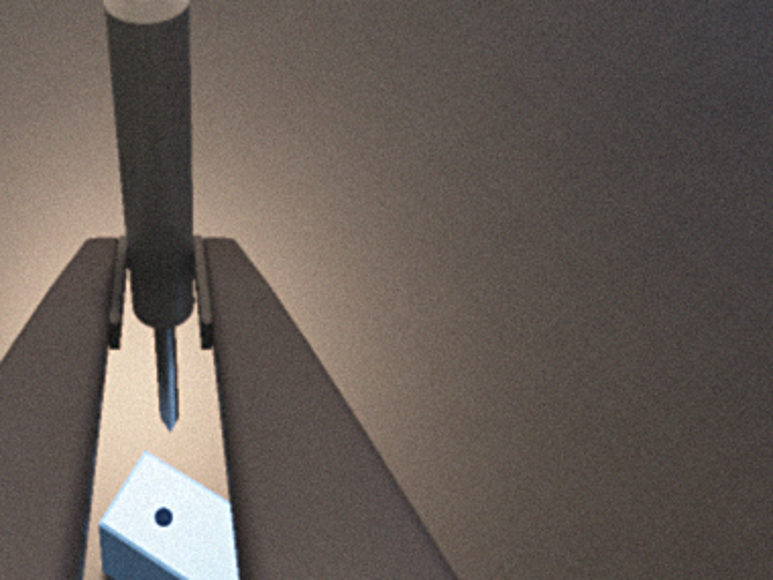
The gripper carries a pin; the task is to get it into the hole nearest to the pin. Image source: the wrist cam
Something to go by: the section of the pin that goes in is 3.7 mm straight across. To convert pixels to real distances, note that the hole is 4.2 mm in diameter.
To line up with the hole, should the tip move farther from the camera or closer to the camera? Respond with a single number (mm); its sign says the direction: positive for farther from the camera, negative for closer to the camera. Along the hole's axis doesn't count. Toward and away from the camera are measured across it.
-4.8
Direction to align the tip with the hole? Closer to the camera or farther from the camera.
closer
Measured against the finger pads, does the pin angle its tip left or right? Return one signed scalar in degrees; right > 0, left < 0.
+2.1
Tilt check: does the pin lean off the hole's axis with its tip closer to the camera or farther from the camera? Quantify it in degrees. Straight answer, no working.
6.3° closer
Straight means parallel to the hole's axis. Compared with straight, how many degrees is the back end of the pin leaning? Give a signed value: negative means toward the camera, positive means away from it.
+6.3°
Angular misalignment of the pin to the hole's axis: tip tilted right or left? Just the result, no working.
right
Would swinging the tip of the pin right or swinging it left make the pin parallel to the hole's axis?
left
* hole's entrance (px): [163, 517]
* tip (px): [170, 430]
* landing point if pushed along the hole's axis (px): [165, 494]
